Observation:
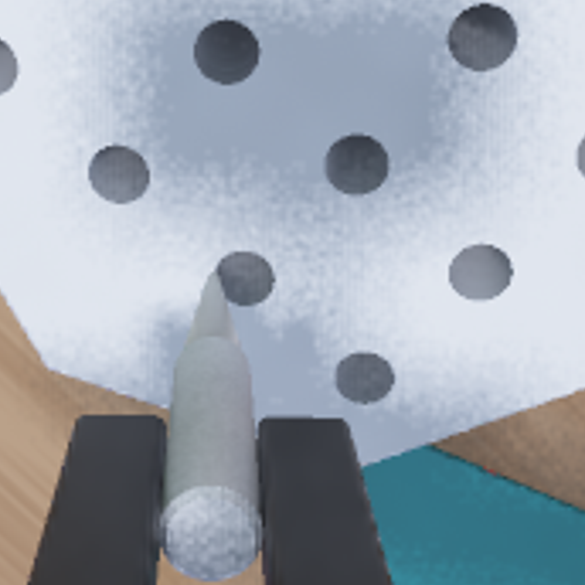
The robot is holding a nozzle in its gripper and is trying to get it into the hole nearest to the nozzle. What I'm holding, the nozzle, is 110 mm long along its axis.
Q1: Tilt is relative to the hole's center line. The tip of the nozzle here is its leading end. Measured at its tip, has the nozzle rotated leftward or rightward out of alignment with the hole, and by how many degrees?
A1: Leftward, 4°

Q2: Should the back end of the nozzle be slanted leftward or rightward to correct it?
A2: It should be slanted leftward.

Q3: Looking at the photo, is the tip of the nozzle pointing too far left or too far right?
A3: It's pointing too far left.

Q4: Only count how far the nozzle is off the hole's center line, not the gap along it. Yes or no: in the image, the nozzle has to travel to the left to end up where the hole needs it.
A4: No

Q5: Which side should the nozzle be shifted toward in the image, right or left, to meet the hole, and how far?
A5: Right, 6.2 mm

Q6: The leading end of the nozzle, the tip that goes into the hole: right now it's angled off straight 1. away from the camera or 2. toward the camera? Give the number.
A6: 1
